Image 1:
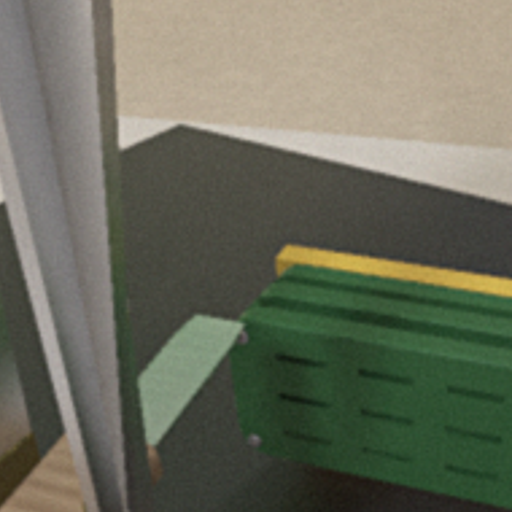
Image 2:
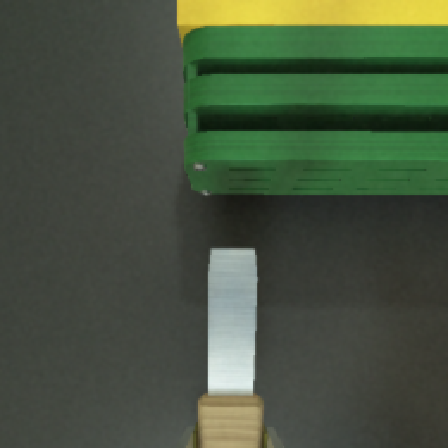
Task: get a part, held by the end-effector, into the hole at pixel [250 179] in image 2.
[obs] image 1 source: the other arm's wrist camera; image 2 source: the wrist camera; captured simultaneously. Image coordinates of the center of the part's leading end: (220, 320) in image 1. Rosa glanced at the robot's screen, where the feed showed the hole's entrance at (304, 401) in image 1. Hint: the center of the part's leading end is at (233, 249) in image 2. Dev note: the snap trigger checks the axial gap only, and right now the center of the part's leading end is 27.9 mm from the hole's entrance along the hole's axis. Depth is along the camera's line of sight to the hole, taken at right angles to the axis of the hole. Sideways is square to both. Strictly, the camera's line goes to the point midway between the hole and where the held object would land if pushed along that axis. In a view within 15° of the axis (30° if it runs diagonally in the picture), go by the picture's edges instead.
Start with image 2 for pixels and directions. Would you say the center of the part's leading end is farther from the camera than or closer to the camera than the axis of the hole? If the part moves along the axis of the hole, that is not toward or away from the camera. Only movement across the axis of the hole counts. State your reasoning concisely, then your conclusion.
Image 2: leading end at (233, 249), hole at (250, 179)
Image 1: leading end at (220, 320), hole at (304, 401)
Let g be the gap along the axis, d the offset away from image 2's camera, and s the offset to the right in image 2
s ≈ -5.3 mm
In image 2 it looks 17.7 mm out along the axis: 0.97 g + 0.23 d = 17.7
In image 1 it looks -27.2 mm across the axis (right is positive): 0.56 d + 0.83 s = -27.2
Solving: g = 27.9 mm, d = -40.7 mm
Final answer: closer
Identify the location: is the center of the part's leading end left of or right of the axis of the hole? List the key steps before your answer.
Leading end at (233, 249), hole at (250, 179)
Gap along the axis ≈ 27.9 mm
Pushed straight in, it lands at (234, 140)
Its miss has a component of 16.5 px left
Scale that way ≈ 3.13 px/mm
Offset = 16.5 / 3.13 = 5.3 mm
Final answer: left
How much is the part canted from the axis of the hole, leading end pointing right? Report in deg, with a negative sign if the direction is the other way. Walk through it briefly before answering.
Leading end at (233, 249)
50 mm back along its center line: (230, 409)
If it were straight, that would be at (231, 414)
The difference has a component of 0.8 px left
At about 3.06 px/mm, that's 0.8 / 3.06 = 0.3 mm
Its rear end leans asin(0.3 / 50) = 0° that way
Final answer: 0
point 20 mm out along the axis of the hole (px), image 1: (274, 442)
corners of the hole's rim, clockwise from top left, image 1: (279, 392), (329, 402), (330, 409), (279, 399)
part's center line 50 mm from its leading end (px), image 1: (106, 463)
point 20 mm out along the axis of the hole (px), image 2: (249, 238)
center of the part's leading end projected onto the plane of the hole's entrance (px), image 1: (271, 267)
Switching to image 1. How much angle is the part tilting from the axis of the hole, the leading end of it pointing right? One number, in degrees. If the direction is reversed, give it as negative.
-3
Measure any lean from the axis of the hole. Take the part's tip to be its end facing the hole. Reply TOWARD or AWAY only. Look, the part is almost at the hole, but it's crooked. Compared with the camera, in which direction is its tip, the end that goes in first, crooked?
TOWARD
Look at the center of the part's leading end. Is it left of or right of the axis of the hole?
left
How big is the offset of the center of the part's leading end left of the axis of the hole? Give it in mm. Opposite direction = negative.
29.6
